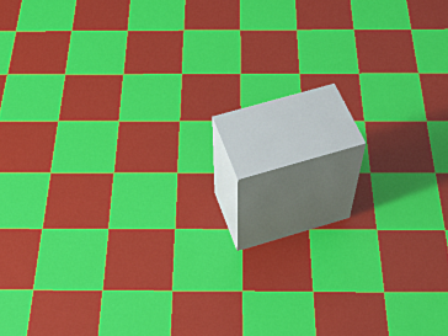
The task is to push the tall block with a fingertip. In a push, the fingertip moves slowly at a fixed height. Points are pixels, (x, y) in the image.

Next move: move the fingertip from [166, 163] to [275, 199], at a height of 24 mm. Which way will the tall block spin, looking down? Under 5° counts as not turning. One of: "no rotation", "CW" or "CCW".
CCW
